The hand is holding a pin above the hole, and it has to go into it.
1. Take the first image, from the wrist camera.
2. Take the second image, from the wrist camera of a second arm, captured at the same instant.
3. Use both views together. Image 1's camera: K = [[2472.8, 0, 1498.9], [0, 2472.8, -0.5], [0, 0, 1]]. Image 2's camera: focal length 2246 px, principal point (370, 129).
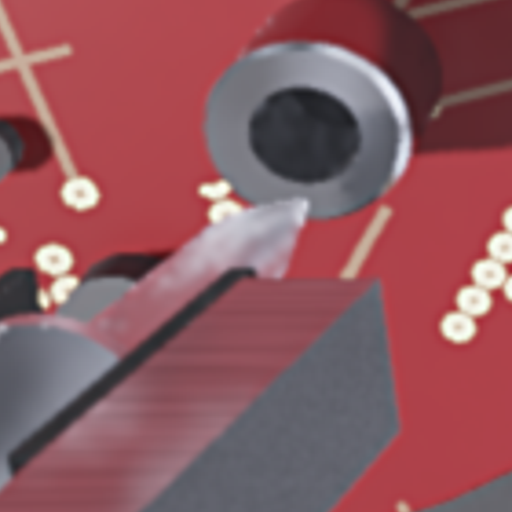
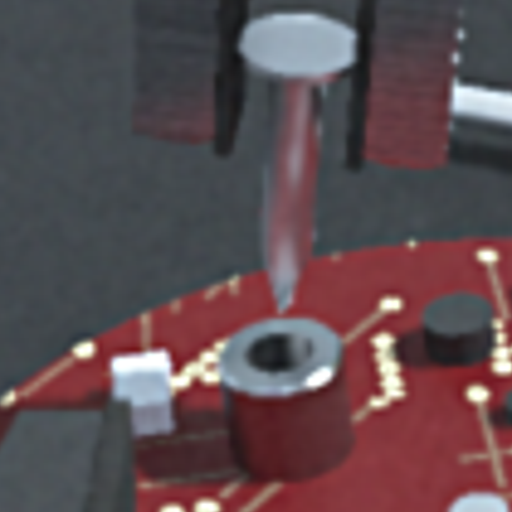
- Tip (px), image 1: (301, 204)
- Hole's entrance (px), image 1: (304, 135)
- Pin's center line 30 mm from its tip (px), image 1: (46, 419)
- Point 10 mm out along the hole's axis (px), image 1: (262, 196)
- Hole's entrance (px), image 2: (279, 352)
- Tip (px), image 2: (282, 309)
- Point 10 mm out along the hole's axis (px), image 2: (266, 266)
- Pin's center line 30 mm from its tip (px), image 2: (299, 44)
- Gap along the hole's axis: 2.4 mm
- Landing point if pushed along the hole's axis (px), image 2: (285, 329)
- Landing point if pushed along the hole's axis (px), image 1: (311, 189)

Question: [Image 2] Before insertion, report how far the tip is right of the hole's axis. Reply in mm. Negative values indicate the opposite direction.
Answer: +0.9

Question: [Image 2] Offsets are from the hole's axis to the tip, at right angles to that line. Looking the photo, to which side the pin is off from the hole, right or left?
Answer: Right

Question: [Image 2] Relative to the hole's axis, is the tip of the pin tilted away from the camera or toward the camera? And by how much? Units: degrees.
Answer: Away, 4°

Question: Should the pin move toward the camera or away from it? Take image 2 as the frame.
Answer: toward

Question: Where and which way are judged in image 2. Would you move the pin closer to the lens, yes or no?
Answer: Yes

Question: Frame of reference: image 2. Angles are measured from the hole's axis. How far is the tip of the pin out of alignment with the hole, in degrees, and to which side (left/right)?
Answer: 9 degrees, left

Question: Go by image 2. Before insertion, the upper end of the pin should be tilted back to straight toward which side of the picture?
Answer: Left
